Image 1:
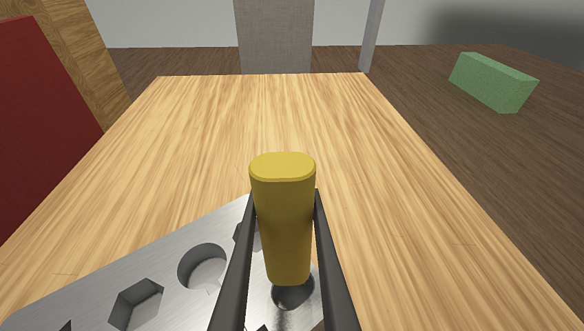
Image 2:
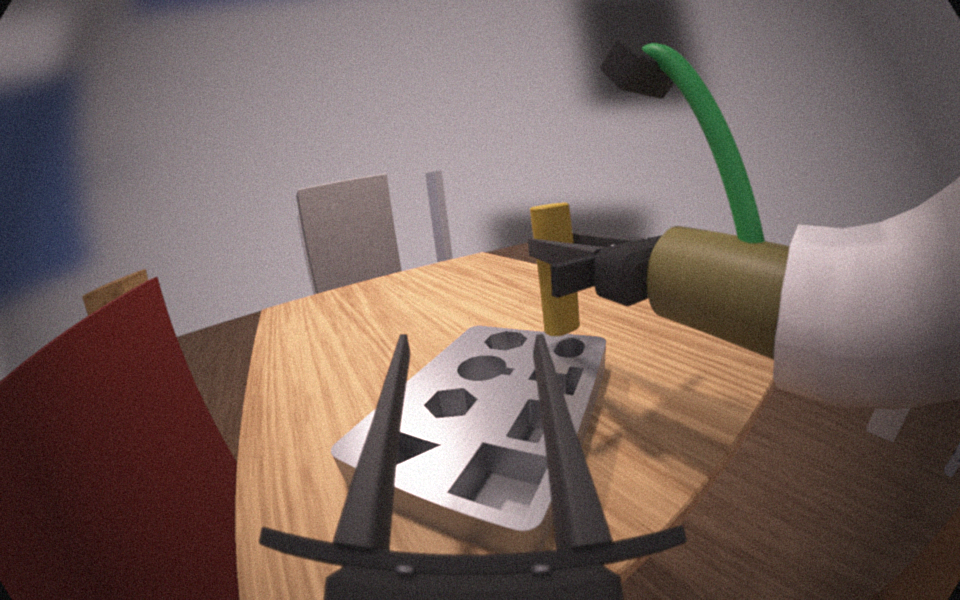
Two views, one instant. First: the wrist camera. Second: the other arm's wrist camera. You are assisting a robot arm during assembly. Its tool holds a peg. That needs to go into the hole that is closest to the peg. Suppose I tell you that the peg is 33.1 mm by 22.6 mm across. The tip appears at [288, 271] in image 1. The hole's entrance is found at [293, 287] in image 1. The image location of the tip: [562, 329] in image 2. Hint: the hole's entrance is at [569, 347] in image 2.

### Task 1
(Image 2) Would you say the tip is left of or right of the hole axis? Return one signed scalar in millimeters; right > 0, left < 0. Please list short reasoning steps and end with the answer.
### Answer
Tip at [562, 329], hole at [569, 347]
Gap along the axis ≈ 16.3 mm
Pushed straight in, it lands at [562, 346]
Its miss has a component of 7.3 px left
Scale that way ≈ 1.14 px/mm
Offset = 7.3 / 1.14 = 6.4 mm
Answer: -6.4
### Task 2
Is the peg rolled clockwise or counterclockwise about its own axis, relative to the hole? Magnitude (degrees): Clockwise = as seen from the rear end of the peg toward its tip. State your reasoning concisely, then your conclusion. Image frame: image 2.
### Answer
Across its tip, its midline runs from [548, 335] to [575, 323]
Matched to the hole, that would run from [557, 337] to [566, 322]
So it's rolled about 36° clockwise
Answer: Clockwise, 36°
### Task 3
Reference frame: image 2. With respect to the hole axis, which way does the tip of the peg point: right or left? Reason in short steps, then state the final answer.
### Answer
Tip at [562, 329]
50 mm back along its center line: [557, 272]
If it were straight, that would be at [560, 272]
The difference has a component of 3.3 px left
At about 1.23 px/mm, that's 3.3 / 1.23 = 2.7 mm
Its rear end leans asin(2.7 / 50) = 3° that way, so its tip points right
Answer: Right
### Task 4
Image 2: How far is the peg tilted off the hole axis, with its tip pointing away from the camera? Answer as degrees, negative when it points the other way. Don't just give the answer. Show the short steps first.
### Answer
If it were straight, the peg would be seen about 65° from end-on
It's seen about 66° from end-on
Its rear end leans 66 - 65 = 1° away from the camera, so its tip points towards the camera
Answer: -1
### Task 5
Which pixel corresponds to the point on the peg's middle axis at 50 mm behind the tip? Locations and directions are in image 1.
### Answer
[286, 231]
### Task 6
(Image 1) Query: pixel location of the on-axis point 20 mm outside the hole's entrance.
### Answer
[293, 276]
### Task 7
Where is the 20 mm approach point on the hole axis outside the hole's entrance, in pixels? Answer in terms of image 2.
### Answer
[569, 326]
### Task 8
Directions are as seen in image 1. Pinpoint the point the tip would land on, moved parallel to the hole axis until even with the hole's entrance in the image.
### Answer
[288, 280]
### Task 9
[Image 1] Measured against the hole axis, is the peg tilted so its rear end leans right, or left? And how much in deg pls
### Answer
Left, 2°
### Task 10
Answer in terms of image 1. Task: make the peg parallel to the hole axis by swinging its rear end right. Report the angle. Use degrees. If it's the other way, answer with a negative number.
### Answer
2
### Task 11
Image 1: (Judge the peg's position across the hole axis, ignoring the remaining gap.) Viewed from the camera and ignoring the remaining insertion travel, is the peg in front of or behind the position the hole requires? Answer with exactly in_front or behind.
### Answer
behind
